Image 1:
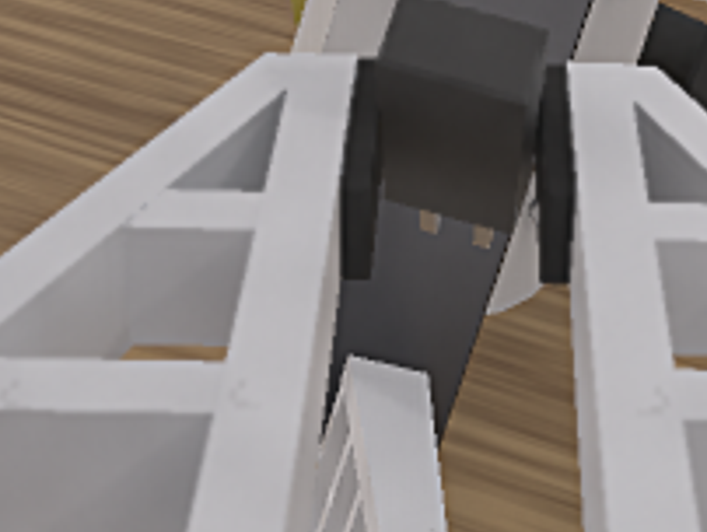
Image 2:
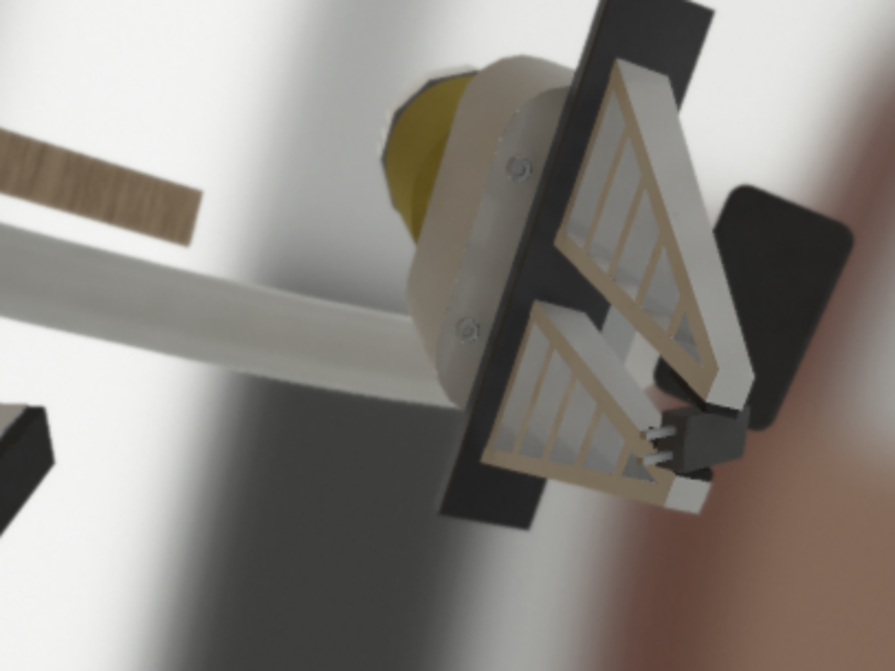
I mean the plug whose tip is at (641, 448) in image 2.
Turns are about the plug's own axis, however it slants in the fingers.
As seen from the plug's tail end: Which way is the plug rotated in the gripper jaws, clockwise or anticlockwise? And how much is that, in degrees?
Clockwise, 15 degrees
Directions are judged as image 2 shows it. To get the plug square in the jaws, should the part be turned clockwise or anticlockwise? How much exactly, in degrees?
Clockwise, 15 degrees
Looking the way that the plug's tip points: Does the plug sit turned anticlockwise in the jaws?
No
